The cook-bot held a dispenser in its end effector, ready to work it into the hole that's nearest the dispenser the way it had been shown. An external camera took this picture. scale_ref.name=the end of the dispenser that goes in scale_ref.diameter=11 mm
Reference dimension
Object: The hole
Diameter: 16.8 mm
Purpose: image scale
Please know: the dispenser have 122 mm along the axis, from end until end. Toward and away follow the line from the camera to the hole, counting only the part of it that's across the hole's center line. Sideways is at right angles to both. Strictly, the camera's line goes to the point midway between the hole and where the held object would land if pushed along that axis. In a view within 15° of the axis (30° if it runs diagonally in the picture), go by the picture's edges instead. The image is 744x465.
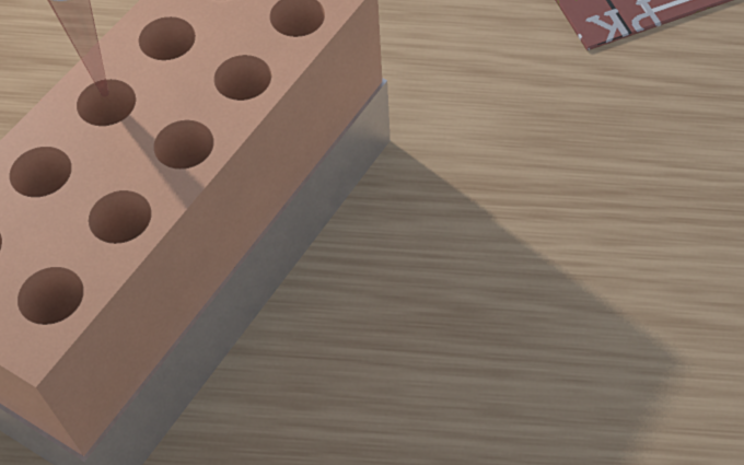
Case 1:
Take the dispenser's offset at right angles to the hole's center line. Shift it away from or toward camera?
Toward
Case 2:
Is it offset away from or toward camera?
Away
